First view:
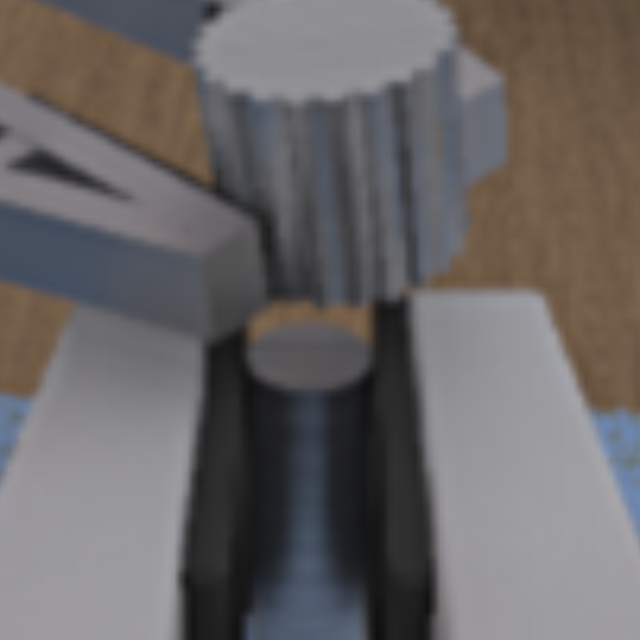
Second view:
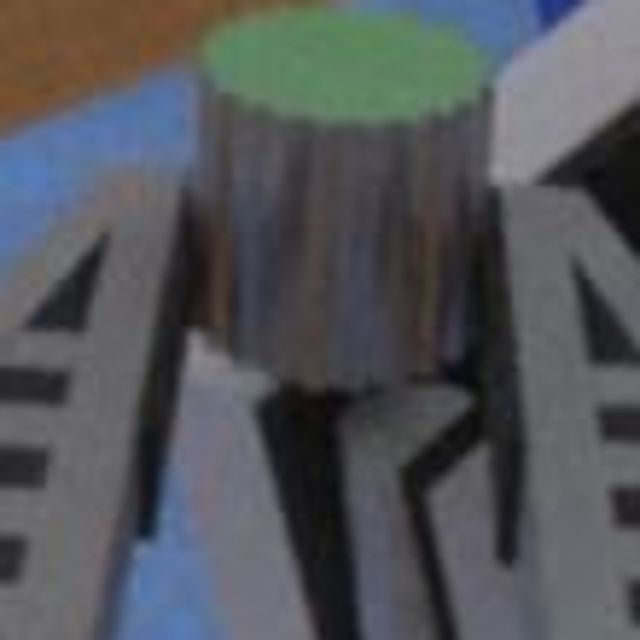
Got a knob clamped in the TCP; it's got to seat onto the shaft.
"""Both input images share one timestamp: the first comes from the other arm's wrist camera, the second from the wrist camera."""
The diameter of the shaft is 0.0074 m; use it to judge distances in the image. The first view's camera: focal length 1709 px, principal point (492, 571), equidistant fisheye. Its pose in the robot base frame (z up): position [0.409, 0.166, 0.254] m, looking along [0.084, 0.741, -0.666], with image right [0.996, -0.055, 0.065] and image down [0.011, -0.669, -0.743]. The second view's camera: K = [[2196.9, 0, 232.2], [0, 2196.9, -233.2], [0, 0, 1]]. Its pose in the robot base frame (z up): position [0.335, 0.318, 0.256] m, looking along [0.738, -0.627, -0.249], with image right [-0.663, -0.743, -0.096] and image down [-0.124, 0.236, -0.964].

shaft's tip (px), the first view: (309, 355)
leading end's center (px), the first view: (345, 235)
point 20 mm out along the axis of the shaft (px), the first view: (314, 47)
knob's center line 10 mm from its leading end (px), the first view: (329, 90)
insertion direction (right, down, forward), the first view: [-0.07, 0.76, 0.65]
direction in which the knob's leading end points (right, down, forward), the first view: [0.03, 0.69, 0.73]
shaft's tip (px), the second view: (411, 423)
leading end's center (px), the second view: (332, 312)
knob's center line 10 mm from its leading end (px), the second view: (341, 126)
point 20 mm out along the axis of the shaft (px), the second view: (371, 54)
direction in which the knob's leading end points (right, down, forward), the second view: [-0.03, 0.96, 0.27]
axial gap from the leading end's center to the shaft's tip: 6.8 mm
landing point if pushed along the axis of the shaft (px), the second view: (347, 434)
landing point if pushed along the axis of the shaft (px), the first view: (342, 332)

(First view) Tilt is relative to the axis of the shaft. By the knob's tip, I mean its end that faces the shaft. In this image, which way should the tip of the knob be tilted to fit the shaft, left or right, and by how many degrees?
Left, 6.4 degrees

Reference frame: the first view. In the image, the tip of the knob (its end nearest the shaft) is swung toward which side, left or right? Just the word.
right

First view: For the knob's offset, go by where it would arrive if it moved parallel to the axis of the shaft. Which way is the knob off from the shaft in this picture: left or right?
right

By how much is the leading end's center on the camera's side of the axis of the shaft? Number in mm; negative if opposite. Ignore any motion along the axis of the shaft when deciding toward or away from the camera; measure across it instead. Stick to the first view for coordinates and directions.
-2.7

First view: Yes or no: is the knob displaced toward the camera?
No

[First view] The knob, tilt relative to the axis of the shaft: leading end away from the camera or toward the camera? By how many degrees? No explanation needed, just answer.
away, 5.6°

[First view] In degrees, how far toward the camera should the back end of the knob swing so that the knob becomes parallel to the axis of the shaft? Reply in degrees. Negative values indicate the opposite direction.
-5.6
